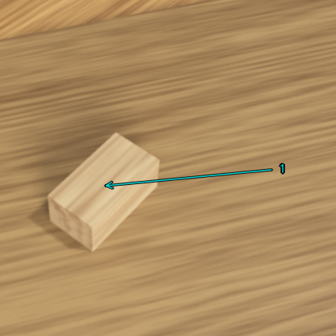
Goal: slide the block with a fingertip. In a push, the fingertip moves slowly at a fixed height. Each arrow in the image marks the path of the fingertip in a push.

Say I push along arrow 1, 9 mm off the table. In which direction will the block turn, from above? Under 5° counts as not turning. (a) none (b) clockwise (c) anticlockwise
c
